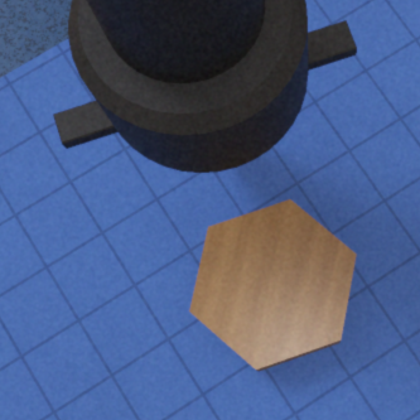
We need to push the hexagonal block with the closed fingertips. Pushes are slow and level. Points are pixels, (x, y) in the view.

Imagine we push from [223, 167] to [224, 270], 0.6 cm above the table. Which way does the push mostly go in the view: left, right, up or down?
down

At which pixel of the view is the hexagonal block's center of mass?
[274, 285]

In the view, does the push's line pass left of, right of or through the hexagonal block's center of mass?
Left of it

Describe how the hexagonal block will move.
It slides, and turns counterclockwise by about 20° (seen from above).
